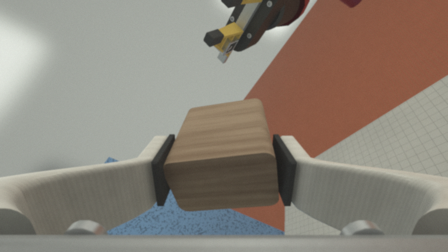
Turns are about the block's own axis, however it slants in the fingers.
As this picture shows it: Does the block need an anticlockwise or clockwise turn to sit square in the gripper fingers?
clockwise
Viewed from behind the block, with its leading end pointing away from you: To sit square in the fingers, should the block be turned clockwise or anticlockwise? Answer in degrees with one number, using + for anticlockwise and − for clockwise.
-11
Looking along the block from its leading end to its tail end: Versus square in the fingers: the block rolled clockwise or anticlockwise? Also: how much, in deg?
clockwise, 11°
